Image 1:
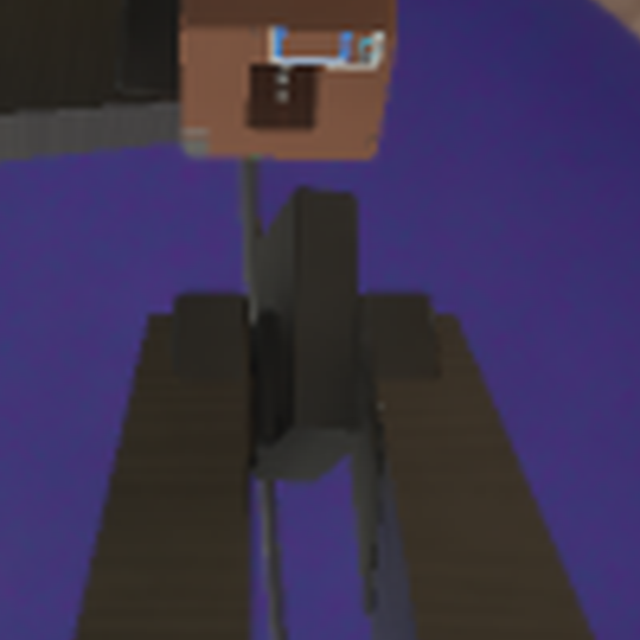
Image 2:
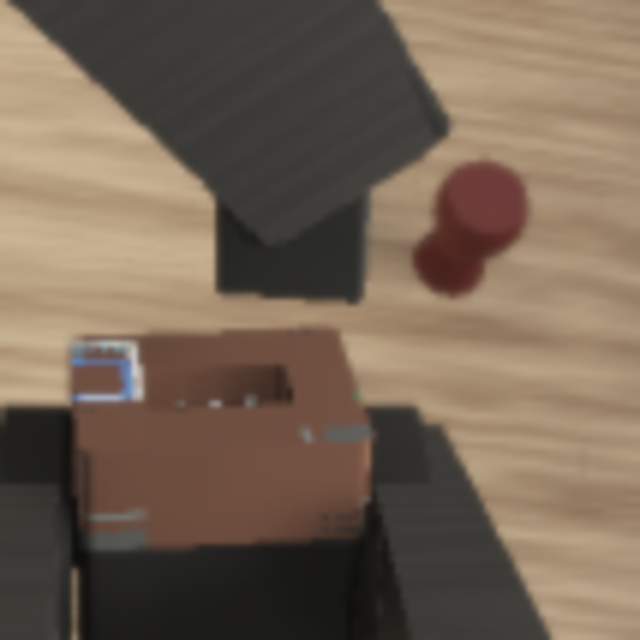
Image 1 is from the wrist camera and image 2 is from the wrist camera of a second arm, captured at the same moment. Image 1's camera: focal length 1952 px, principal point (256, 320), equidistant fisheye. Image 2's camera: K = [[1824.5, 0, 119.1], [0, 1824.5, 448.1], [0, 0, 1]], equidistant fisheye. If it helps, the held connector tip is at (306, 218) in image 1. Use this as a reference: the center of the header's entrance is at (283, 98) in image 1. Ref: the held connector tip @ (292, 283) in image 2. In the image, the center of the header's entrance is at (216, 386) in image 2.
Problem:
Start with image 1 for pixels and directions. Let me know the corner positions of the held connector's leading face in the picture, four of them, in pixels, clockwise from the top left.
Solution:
(296, 182), (360, 193), (315, 250), (254, 241)

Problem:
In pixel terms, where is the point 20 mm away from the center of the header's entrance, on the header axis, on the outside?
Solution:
(280, 351)

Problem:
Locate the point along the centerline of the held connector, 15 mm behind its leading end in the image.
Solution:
(304, 403)

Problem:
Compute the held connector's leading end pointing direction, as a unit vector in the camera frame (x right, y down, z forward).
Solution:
[0.02, -0.92, 0.40]

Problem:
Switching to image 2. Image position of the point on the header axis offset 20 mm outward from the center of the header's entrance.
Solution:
(224, 137)

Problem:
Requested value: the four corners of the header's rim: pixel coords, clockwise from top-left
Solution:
(138, 369), (284, 363), (295, 403), (145, 410)

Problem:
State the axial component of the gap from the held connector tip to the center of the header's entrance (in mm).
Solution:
7.2 mm

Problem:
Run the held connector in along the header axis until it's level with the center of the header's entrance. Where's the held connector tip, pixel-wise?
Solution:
(287, 368)

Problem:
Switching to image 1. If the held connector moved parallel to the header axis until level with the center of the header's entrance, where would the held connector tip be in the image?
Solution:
(307, 132)

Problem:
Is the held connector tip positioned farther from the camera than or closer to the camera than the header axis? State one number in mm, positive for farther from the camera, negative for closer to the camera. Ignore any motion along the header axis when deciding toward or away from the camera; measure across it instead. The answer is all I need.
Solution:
+5.6

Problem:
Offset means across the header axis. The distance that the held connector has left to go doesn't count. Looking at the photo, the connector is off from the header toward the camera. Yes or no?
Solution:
No

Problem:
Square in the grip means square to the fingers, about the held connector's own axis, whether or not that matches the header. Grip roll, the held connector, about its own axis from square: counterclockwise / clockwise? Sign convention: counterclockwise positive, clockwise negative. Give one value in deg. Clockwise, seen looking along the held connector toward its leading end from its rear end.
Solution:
-15.5

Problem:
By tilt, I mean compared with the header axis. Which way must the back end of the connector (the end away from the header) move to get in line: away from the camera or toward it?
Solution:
Away from the camera

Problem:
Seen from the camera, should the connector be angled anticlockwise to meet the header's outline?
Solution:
Yes

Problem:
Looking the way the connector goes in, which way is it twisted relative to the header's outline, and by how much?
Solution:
Clockwise, 15.5°

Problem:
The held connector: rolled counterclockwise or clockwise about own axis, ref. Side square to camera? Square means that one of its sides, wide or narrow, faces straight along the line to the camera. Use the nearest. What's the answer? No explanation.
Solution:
clockwise

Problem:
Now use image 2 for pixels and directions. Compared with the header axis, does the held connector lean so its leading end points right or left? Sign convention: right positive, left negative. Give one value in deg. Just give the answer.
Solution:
+2.4
